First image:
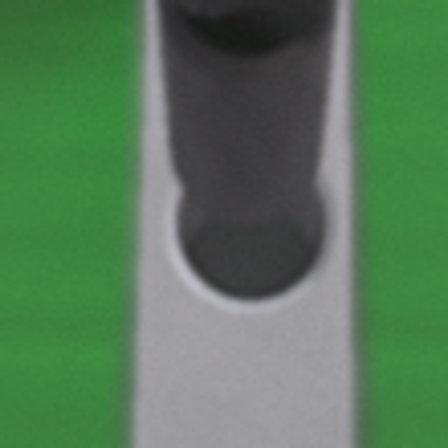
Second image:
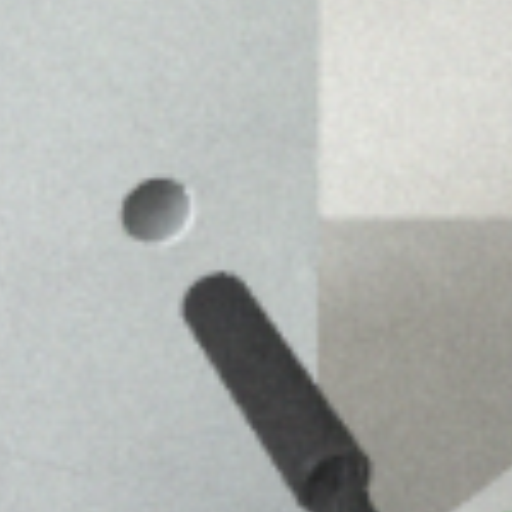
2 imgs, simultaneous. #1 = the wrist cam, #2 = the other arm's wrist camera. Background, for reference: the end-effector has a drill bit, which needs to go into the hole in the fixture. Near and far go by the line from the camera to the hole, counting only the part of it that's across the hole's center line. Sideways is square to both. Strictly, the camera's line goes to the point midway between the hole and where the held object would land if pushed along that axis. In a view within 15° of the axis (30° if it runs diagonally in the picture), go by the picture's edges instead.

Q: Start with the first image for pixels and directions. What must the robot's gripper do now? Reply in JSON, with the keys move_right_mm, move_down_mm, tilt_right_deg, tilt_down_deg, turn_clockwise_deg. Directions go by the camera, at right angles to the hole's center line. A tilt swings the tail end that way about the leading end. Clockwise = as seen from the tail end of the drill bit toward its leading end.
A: {"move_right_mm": 0.3, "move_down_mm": 0.0, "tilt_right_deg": 0, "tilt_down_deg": 0, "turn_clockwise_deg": 0}
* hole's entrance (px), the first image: (250, 220)
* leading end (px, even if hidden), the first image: (245, 146)
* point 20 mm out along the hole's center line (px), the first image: (252, 148)
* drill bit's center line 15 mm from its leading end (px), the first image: (246, 83)
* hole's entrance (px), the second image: (157, 213)
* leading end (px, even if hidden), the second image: (213, 300)
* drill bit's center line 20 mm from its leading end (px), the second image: (279, 399)
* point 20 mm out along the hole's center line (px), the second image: (211, 295)
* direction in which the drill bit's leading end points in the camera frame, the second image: [-0.20, -0.36, 0.91]
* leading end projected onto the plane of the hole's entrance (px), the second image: (157, 215)
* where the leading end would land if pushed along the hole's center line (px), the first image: (244, 221)
